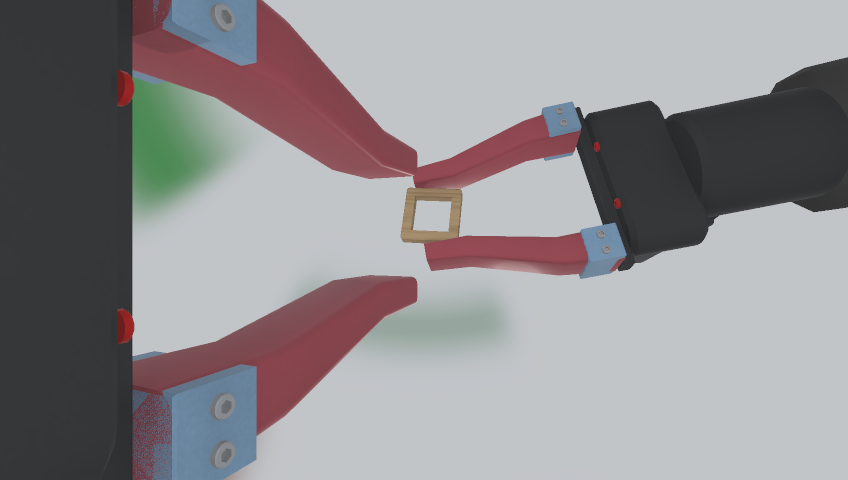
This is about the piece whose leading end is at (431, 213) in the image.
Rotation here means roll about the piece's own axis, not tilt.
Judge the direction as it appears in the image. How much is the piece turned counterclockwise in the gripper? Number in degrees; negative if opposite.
-15

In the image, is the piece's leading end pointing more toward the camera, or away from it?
toward
